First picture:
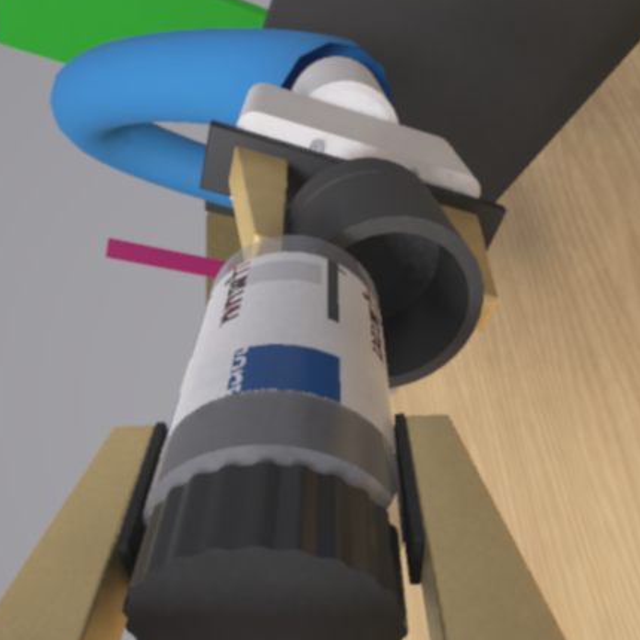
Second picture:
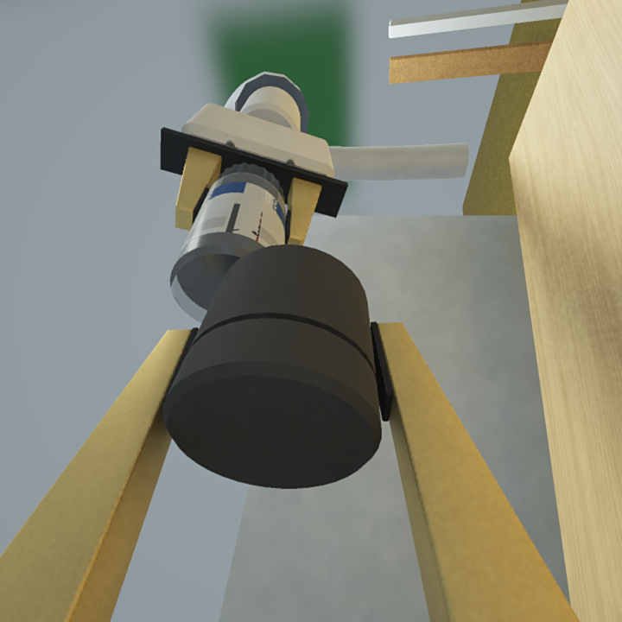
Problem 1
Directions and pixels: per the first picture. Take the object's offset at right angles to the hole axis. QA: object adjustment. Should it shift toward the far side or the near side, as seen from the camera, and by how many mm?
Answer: Far side, 10.5 mm
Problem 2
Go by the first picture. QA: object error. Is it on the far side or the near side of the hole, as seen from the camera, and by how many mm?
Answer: Near side, 10.5 mm
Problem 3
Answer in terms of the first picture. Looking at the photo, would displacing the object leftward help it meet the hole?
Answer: No
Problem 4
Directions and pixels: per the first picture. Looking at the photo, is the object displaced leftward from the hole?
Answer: Yes
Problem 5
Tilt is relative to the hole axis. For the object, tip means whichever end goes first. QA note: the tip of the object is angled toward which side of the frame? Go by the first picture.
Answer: Right
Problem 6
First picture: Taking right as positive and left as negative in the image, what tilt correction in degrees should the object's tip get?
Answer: -6°
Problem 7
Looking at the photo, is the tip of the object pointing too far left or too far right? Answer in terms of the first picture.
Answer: It's pointing too far right.
